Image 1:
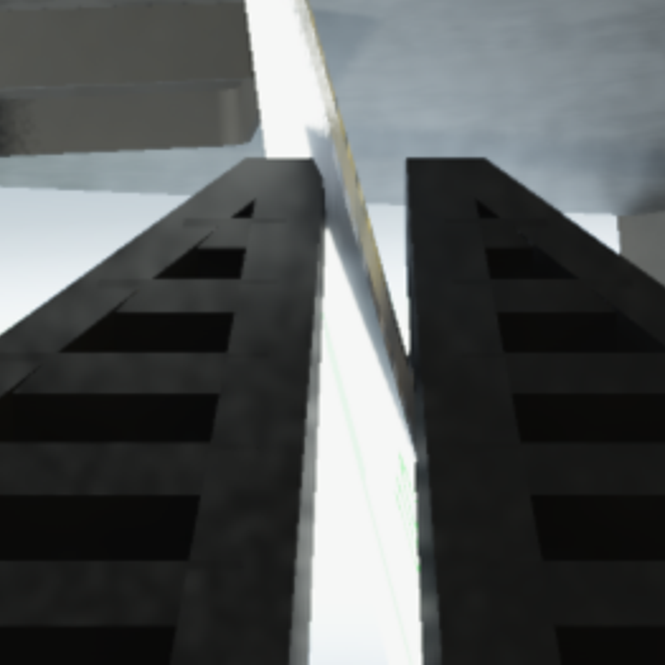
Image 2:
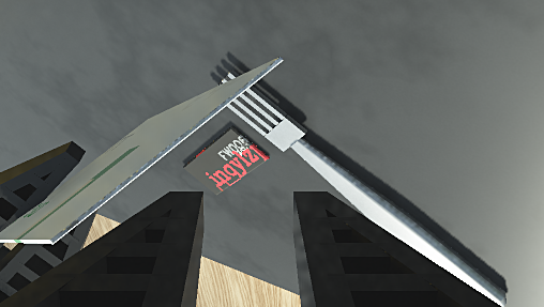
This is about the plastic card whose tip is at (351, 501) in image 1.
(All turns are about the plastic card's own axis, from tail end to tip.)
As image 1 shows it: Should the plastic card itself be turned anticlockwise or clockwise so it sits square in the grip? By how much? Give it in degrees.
14.8° clockwise
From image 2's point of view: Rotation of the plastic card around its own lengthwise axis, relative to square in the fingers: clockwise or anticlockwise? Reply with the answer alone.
clockwise
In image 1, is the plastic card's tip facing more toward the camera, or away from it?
away
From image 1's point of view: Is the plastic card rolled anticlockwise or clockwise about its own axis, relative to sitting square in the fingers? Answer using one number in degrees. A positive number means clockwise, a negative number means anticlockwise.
-14.8
